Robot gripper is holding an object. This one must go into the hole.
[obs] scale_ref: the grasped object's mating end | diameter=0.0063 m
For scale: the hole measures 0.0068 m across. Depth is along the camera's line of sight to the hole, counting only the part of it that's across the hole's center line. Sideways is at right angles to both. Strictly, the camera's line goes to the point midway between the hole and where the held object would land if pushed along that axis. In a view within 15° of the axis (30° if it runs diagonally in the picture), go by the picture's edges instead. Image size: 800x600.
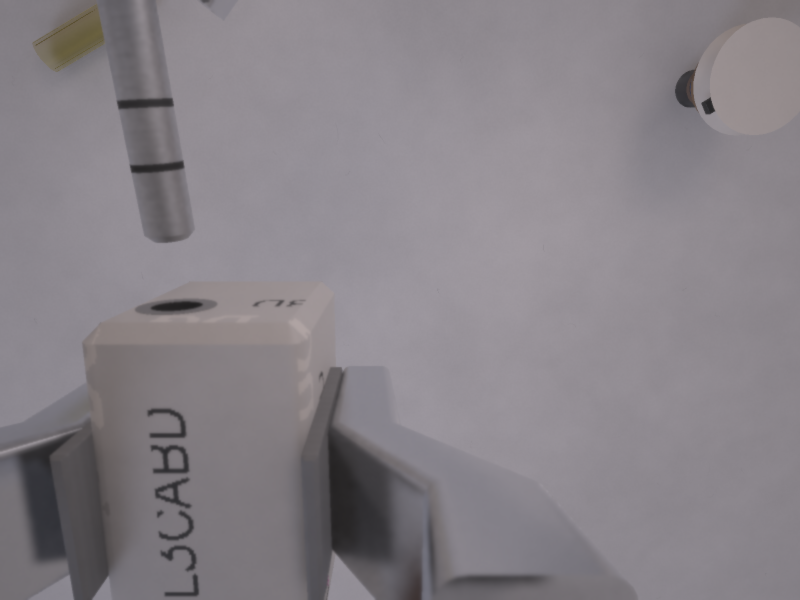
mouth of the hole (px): (177, 306)
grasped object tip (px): (171, 239)
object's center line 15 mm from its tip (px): (149, 120)
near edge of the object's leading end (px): (171, 242)
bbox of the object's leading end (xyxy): [153, 235, 188, 243]
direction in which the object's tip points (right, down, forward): [0.05, 0.94, 0.33]

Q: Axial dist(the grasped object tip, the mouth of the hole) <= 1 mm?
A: no
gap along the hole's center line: 9.4 mm
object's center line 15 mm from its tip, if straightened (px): (161, 121)
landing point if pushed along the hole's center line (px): (176, 308)

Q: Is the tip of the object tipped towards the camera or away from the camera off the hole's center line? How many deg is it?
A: 6° away

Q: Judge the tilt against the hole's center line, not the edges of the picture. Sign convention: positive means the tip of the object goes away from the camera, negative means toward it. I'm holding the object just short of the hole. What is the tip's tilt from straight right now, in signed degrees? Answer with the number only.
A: 6

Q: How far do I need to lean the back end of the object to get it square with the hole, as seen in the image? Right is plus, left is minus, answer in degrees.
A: 6°

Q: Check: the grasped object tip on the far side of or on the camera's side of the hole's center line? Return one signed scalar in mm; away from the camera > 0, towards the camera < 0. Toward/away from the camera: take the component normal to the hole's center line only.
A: -1.3
